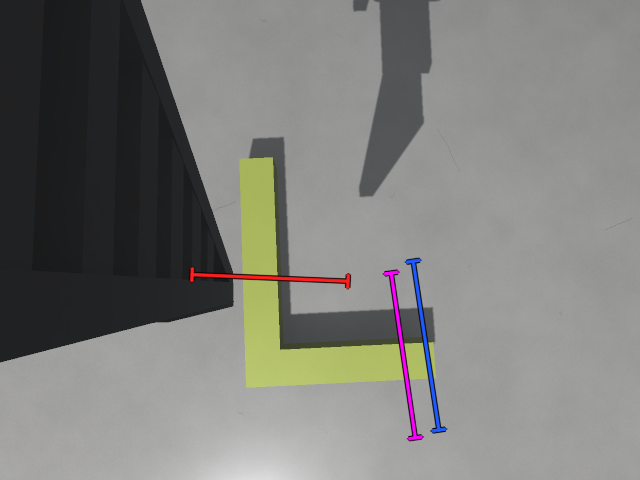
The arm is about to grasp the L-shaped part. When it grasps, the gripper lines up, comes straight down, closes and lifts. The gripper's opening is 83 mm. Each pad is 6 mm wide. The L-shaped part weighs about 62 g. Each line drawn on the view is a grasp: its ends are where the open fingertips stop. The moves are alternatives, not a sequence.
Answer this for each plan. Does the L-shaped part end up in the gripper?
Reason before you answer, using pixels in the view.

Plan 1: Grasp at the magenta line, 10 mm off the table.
Open fingertips: (391, 273) and (415, 437)
Way in: clear.
The fingers overlap it by 11 mm from their tips.
Width at the pads: 16 mm
Once gripped, the pads press on it head-on.
Weight: about 62 g
Center of mass: (299, 305), 59 mm horizontally from the middle of where it's gripped
The pads can hold that.
Answer: Yes.

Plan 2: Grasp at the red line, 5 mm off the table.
Open fingertips: (192, 274) and (348, 281)
Way in: clear.
The fingers overlap it by 16 mm from their tips.
Width at the pads: 17 mm
Once gripped, the pads press on it head-on.
Weight: about 62 g
Center of mass: (299, 305), 23 mm horizontally from the middle of where it's gripped
The pads can hold that.
Answer: Yes.
